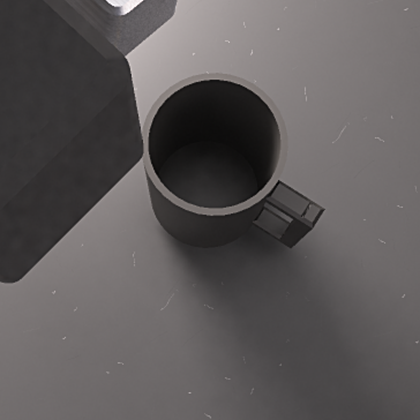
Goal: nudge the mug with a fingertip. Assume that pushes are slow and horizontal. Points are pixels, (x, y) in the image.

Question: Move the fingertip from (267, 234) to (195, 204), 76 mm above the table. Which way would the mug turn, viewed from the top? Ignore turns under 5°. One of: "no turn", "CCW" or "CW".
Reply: CW
